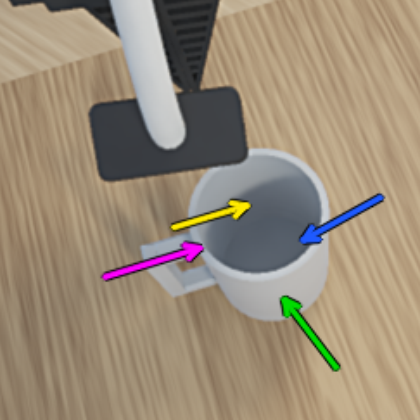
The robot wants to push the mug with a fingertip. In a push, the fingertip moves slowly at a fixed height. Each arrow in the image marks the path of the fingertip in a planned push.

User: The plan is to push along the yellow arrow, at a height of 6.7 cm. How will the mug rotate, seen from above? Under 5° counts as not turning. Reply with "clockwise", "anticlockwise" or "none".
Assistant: clockwise
